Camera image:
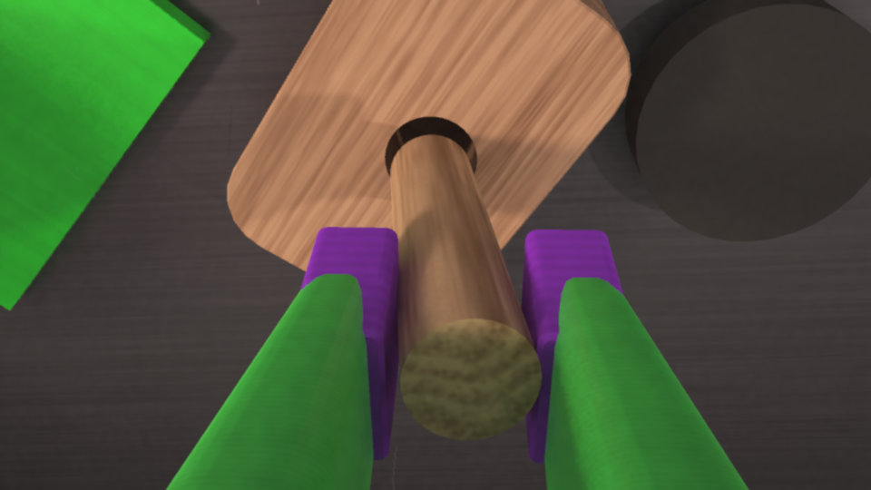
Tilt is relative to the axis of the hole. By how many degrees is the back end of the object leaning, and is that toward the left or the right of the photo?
5°, toward the right.
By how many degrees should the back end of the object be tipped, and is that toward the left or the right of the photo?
5°, toward the left.
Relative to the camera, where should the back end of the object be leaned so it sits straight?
Away from the camera
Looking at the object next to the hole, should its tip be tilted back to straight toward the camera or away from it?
Its tip should be tilted back toward the camera.
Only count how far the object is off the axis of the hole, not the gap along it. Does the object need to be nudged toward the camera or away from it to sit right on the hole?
Toward it
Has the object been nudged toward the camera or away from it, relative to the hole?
Away from it
